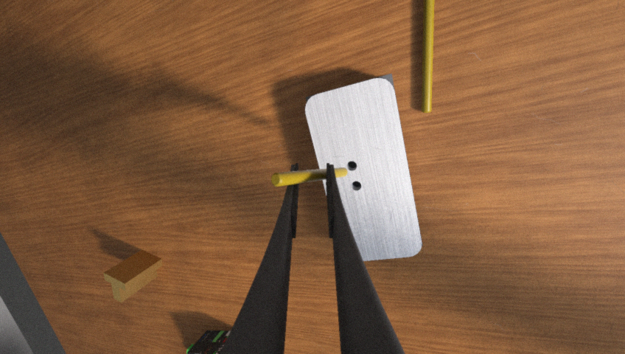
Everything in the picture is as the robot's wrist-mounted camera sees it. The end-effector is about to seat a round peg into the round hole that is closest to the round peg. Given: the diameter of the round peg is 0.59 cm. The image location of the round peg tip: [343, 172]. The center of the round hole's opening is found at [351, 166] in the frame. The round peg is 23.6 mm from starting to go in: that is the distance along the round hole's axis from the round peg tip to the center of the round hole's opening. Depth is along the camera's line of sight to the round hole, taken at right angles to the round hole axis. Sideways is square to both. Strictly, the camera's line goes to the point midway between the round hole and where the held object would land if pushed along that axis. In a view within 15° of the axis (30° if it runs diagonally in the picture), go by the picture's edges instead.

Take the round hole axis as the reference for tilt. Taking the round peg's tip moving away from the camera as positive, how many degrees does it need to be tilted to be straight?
-4.6°

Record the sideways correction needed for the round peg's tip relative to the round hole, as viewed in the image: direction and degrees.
Left, 20.3°

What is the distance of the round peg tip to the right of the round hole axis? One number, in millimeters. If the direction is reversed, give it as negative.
-3.2

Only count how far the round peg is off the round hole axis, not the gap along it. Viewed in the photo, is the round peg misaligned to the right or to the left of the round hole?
Left

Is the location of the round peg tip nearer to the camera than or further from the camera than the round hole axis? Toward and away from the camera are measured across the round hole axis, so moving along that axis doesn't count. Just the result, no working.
Nearer

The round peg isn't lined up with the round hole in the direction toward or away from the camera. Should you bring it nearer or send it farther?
Farther

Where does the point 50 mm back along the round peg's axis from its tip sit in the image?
[299, 177]

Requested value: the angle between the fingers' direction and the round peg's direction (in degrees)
43.0°

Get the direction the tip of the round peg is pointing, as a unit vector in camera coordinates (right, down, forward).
[0.51, -0.06, 0.86]

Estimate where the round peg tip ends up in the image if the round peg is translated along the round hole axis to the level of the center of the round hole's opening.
[348, 162]
